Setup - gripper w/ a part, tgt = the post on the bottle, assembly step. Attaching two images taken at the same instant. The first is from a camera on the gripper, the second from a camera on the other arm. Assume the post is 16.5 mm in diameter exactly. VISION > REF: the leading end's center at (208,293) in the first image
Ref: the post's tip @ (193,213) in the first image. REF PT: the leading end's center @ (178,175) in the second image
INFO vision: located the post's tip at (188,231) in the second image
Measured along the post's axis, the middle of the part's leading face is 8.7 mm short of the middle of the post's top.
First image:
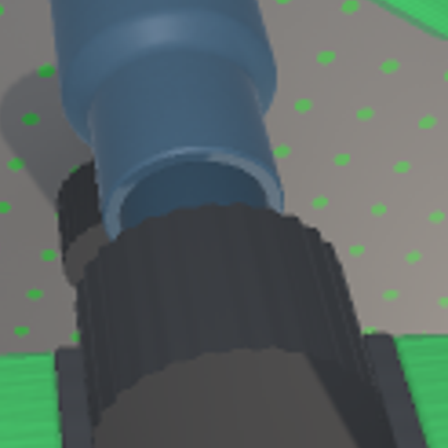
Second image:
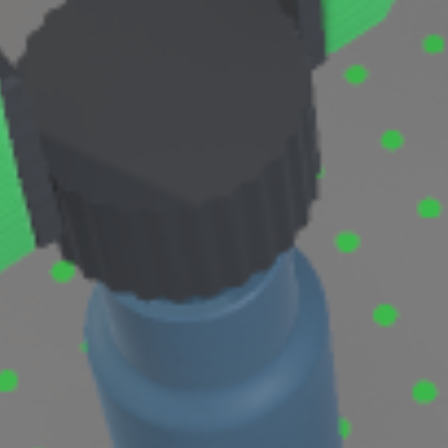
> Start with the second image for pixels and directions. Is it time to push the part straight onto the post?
Yes. It's lined up and straight, so guide it straight on.
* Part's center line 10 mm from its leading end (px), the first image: (229,398)
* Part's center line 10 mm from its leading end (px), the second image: (165,107)
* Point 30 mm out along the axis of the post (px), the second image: (149,25)
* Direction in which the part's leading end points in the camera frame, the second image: [0.05, 0.64, 0.77]
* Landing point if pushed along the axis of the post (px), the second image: (189,229)
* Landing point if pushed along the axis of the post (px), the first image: (192,213)
